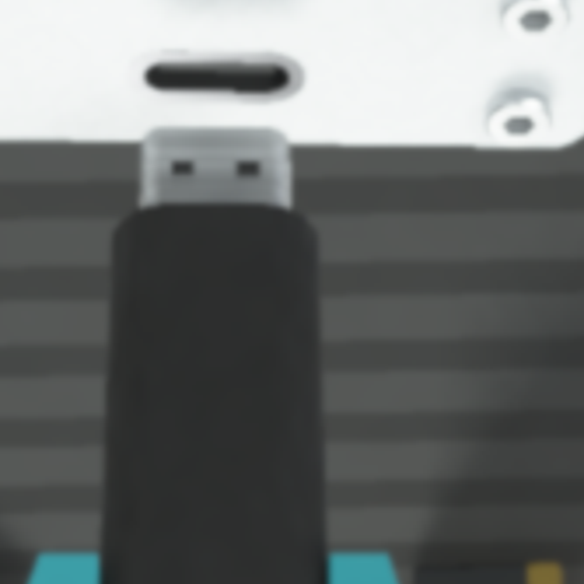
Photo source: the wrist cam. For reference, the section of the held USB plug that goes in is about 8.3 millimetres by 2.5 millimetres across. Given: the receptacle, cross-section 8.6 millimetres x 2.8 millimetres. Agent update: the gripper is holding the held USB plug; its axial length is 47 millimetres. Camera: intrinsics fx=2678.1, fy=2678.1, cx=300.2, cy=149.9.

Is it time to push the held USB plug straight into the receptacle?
Yes. It's lined up and straight, so slide it straight in.

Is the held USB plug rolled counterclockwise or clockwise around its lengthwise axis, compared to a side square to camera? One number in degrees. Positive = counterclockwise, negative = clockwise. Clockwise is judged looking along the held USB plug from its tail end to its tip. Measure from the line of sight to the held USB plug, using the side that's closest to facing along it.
0.0

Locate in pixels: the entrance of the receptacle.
(216, 76)

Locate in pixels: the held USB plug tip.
(215, 136)

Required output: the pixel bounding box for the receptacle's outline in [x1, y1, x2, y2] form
[143, 60, 289, 93]

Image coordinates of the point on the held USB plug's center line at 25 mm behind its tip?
(213, 515)

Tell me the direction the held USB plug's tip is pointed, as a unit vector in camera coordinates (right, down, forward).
[-0.02, -0.77, 0.64]

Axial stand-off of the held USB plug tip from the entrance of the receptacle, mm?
4.5 mm

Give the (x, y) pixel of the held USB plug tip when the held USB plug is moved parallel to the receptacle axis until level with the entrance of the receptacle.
(215, 76)
